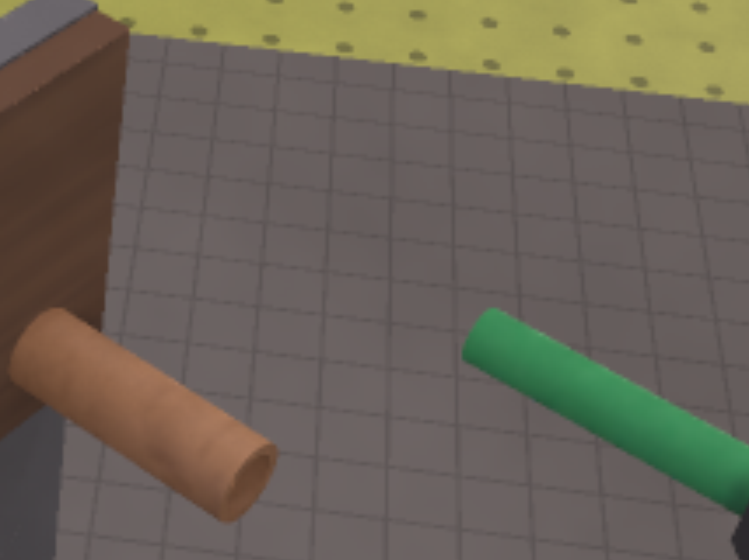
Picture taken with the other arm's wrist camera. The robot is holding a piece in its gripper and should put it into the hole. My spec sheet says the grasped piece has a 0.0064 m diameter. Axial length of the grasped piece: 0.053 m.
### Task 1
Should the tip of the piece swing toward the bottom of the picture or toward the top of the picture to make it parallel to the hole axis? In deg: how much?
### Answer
Up, 1 degree

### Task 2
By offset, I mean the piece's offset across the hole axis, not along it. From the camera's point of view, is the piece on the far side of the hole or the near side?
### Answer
The far side

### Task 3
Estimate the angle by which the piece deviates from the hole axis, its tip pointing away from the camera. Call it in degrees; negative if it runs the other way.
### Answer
1
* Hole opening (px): x=248, y=483
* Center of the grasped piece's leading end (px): x=479, y=334
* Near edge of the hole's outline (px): x=237, y=479
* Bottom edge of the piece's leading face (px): x=463, y=360
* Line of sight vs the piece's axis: 73 degrees
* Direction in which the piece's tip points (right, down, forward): [-0.74, -0.48, 0.47]

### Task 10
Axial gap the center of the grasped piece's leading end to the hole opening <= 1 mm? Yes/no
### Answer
No
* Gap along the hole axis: 11.4 mm
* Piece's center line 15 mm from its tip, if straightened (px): x=604, y=406
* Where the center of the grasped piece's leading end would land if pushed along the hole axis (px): x=389, y=282
